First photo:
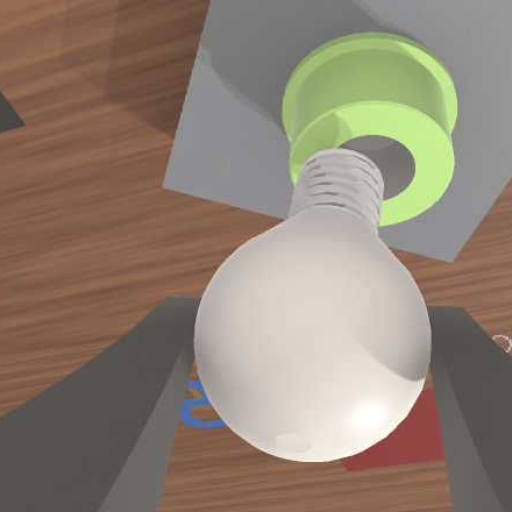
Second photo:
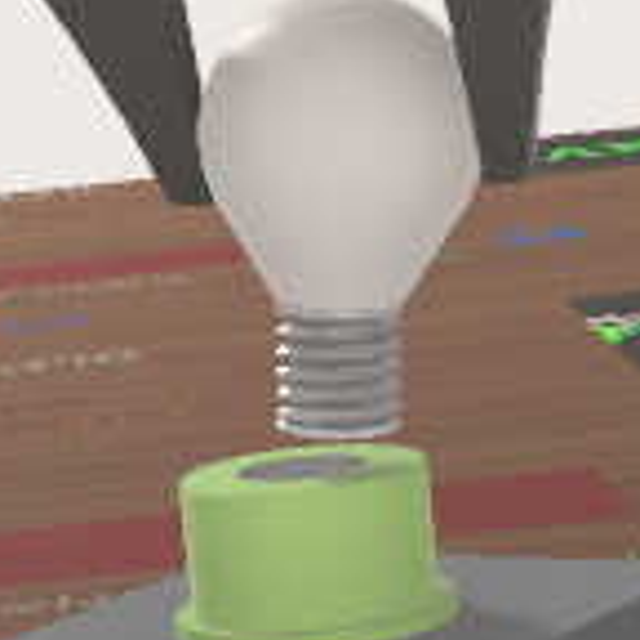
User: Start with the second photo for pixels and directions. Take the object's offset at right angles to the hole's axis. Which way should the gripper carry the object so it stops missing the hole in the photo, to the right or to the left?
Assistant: It should carry it to the left.
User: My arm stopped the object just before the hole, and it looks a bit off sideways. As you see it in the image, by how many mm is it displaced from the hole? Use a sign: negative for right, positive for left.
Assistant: -4.3 mm
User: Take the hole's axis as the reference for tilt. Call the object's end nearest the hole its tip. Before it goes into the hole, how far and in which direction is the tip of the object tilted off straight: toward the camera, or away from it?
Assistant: 2° away from the camera
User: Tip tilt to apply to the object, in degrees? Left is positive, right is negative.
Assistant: -6°
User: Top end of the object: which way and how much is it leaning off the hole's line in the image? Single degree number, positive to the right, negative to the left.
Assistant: 6°
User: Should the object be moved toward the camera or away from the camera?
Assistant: away from the camera
